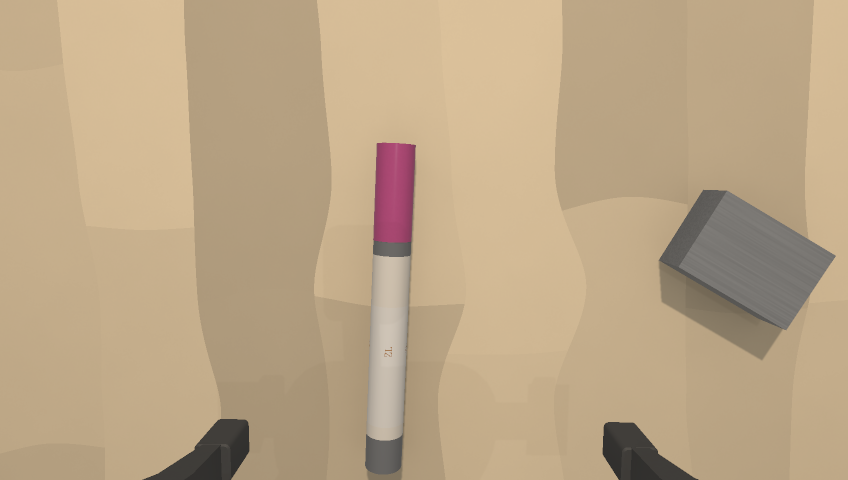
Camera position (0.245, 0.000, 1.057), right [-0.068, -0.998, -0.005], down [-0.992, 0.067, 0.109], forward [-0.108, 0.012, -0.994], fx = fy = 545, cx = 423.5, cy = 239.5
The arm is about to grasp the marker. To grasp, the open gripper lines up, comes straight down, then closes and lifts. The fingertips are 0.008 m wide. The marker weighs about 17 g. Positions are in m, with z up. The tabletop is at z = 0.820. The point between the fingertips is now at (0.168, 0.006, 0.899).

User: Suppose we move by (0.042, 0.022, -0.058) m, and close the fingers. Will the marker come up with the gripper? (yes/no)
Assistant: no

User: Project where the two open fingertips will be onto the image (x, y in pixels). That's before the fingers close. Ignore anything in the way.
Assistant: (229, 273) and (496, 275)
